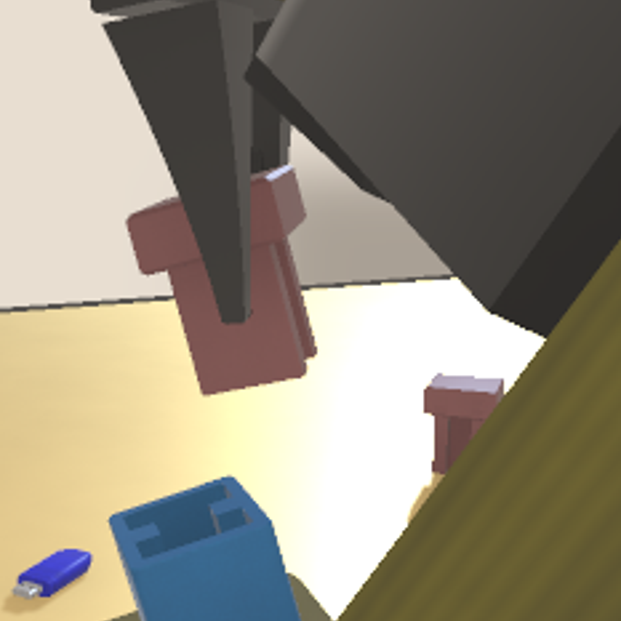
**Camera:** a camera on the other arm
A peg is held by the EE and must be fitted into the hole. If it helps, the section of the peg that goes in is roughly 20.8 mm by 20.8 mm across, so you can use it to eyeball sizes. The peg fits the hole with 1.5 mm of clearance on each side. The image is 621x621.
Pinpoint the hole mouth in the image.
(184, 519)
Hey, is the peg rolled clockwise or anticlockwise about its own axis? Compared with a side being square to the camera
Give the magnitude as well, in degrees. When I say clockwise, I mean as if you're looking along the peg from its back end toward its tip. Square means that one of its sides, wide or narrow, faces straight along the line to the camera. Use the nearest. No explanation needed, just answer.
clockwise, 14°
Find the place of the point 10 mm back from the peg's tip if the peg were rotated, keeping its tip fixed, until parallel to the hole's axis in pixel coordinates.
(248, 328)
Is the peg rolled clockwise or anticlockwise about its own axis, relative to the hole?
clockwise
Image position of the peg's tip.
(261, 373)
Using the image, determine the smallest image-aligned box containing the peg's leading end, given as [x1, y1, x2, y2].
[204, 353, 316, 394]
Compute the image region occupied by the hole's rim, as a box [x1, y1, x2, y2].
[125, 486, 249, 555]
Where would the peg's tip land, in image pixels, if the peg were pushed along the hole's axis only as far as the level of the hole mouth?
(292, 483)
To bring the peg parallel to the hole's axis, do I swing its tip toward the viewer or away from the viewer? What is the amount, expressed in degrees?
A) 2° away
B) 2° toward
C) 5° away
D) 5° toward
C
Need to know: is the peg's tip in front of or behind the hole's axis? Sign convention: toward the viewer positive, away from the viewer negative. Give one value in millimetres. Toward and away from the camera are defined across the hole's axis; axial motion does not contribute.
-3.9
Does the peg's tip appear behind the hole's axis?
yes
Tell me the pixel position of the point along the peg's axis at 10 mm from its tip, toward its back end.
(248, 327)
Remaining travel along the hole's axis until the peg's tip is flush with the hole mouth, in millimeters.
25.4 mm
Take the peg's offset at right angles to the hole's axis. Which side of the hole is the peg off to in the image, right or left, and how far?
Right, 23.9 mm
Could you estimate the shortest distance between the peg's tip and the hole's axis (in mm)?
24.3 mm
